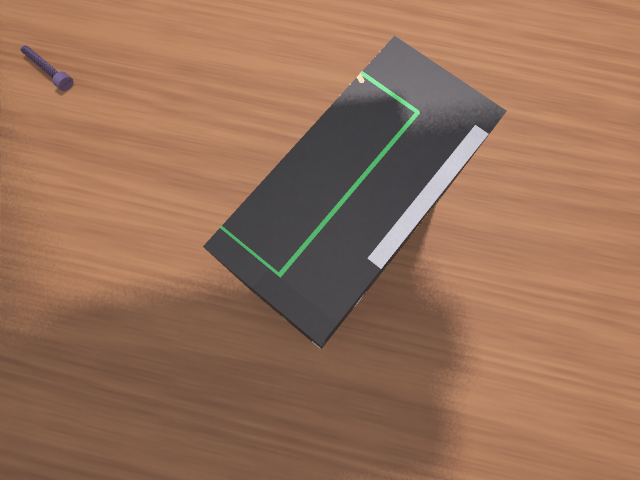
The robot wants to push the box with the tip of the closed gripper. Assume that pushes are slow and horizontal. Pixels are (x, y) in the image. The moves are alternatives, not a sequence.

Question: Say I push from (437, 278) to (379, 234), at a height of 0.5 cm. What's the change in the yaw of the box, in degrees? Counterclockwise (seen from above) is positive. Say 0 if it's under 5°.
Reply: 15

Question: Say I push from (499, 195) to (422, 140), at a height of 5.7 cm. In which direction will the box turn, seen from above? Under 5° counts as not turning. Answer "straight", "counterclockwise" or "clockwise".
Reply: counterclockwise

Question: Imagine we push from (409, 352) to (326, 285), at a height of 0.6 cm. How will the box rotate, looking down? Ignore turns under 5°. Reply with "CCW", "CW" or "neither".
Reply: CW

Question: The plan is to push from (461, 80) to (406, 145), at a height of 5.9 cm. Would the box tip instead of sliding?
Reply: No

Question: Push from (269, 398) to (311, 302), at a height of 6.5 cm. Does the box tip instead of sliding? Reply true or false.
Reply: false
